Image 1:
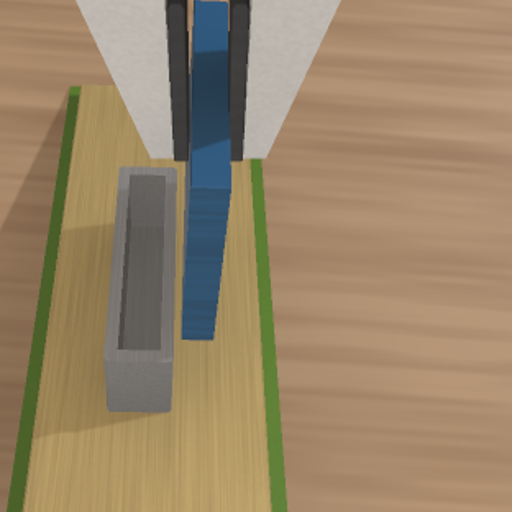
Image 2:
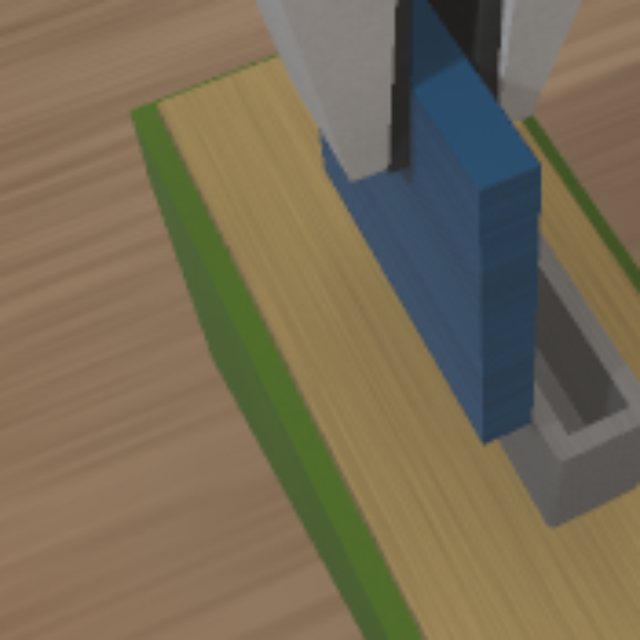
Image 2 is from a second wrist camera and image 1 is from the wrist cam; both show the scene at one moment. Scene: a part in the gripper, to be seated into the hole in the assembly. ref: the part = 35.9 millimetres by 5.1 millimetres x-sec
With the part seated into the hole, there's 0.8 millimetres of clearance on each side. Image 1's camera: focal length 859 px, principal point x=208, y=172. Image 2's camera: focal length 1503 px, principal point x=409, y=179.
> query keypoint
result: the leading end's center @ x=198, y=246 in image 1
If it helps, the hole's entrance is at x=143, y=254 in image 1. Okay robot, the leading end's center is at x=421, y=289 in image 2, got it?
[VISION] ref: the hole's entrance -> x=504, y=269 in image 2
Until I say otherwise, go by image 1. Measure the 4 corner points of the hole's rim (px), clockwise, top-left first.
x=129, y=174, x=165, y=175, x=160, y=350, x=117, y=349
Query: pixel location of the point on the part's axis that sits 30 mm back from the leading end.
x=207, y=125
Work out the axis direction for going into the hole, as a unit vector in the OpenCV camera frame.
[-0.05, 0.68, 0.73]
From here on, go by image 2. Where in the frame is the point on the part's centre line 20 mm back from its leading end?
x=412, y=161
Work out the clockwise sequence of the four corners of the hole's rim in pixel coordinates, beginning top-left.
x=393, y=148, x=449, y=125, x=629, y=406, x=568, y=435
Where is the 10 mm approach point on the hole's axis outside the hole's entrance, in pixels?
x=507, y=214
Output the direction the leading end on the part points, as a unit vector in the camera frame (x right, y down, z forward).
[0.05, 0.61, 0.79]
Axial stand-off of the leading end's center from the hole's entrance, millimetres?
2.9 mm
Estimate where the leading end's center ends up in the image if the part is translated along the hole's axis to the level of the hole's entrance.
x=422, y=304
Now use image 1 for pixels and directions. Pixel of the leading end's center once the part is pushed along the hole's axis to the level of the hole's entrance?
x=197, y=256
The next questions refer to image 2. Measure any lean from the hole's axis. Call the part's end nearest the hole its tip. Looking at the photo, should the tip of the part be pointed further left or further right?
It should be pointed further left.
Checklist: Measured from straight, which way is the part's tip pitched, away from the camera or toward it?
The tip is pitched 3° toward the camera.
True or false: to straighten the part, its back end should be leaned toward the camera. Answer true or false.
true
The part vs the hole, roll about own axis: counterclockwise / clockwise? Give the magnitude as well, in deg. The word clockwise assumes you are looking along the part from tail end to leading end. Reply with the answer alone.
Clockwise, 1 degree
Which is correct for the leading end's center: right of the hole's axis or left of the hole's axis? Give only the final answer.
Left
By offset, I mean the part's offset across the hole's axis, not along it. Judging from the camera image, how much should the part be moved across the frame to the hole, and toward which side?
8.2 mm toward the right
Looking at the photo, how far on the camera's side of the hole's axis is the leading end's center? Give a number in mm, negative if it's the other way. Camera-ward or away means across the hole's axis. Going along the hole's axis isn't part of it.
4.2
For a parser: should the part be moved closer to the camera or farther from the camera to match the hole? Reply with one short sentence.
It should be moved farther from the camera.
